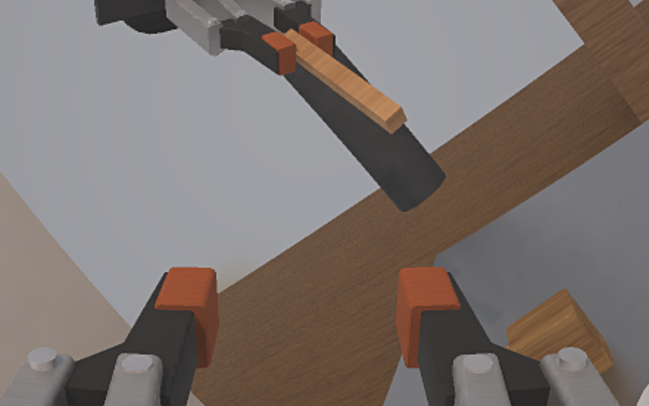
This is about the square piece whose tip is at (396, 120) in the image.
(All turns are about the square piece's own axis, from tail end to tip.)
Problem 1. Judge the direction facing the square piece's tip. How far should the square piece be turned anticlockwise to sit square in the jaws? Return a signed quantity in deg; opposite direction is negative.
-27
